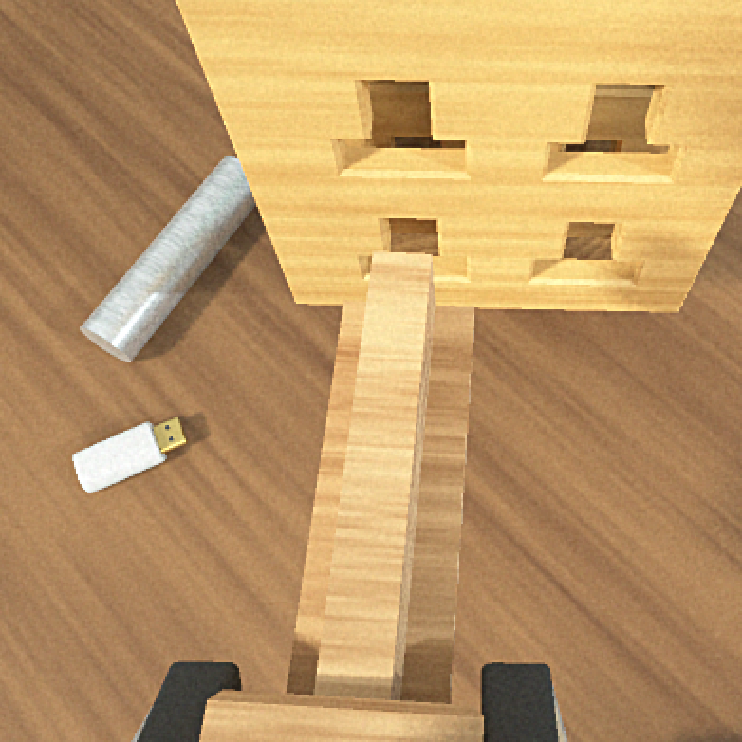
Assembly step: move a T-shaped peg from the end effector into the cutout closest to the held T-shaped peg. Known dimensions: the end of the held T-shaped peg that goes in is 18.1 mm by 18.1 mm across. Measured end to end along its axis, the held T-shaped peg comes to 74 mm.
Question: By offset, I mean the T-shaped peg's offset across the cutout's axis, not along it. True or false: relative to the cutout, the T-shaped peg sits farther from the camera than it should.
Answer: False
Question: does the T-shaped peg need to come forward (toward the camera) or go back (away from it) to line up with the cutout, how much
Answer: back, 4.7 mm
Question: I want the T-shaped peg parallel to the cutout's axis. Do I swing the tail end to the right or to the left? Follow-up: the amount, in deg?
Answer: 2 degrees right
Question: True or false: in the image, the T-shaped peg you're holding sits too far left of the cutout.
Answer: False
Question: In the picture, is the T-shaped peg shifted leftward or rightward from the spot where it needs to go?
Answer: It's shifted rightward.
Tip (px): (407, 290)
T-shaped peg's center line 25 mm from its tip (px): (388, 468)
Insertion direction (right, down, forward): [0.02, -0.90, 0.44]
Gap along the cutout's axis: 30.7 mm
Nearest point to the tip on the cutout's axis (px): (386, 304)
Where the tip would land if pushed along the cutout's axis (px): (419, 114)
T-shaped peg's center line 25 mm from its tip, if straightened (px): (395, 469)
